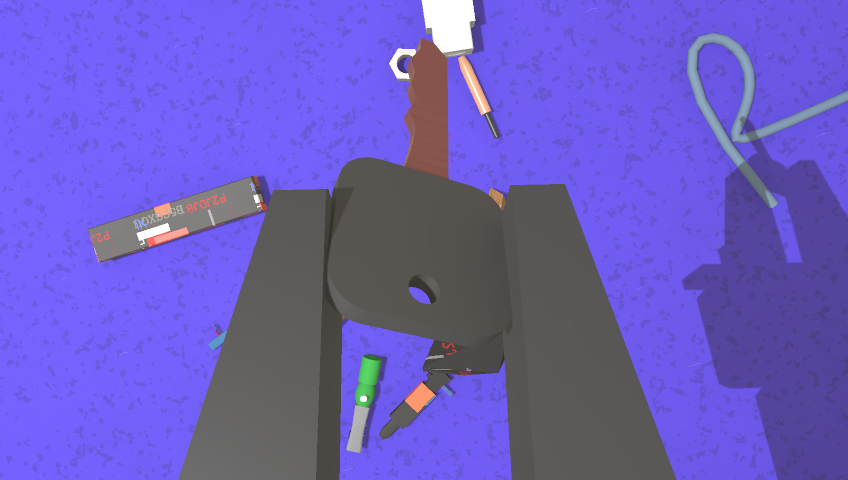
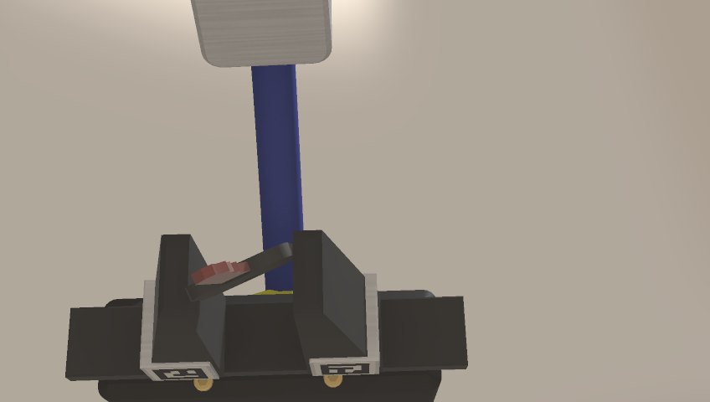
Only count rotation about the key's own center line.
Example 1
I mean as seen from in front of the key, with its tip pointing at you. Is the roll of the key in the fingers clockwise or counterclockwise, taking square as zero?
counterclockwise
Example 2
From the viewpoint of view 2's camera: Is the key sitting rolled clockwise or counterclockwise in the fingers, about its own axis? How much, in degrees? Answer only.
counterclockwise, 23°
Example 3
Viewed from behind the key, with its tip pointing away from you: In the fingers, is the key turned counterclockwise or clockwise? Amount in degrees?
clockwise, 23°
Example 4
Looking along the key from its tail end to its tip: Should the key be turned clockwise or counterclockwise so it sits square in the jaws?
counterclockwise
